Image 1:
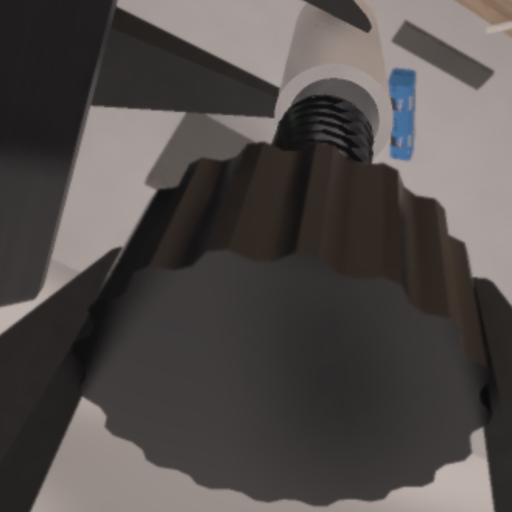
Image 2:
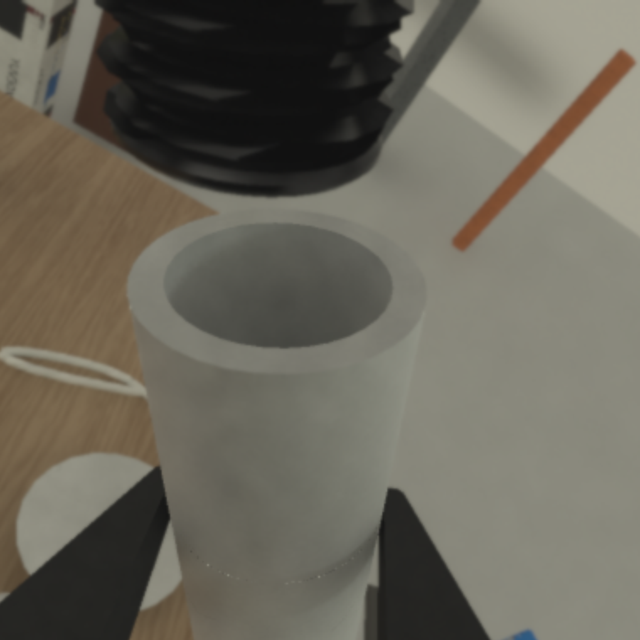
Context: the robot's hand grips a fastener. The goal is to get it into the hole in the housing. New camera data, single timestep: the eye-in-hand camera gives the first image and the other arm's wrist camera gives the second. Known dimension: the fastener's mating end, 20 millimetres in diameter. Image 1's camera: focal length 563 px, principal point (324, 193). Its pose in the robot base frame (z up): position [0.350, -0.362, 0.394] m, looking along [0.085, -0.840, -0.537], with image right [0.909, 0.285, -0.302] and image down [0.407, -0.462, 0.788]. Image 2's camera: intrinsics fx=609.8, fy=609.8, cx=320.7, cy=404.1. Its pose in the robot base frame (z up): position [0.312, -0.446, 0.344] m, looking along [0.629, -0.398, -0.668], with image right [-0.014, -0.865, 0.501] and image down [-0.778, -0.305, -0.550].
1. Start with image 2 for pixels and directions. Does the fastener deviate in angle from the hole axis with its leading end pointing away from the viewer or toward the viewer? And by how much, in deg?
2° away

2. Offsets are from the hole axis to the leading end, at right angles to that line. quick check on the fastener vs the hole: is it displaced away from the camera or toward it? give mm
toward the camera, 3 mm

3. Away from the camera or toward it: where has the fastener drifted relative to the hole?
Toward it

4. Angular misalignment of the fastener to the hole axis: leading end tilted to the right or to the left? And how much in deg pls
4° left
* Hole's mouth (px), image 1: (333, 121)
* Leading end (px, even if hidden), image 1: (325, 136)
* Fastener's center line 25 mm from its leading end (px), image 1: (312, 211)
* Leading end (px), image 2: (249, 136)
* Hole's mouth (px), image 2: (279, 277)
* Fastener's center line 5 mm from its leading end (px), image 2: (253, 61)
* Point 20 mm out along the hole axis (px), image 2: (282, 25)
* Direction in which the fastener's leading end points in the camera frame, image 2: [-0.13, 0.69, 0.71]
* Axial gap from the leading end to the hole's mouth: 13 mm
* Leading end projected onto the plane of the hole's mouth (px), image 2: (253, 292)
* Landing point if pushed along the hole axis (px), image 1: (326, 108)

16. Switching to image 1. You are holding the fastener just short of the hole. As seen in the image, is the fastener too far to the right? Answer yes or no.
No

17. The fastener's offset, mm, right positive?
-2 mm
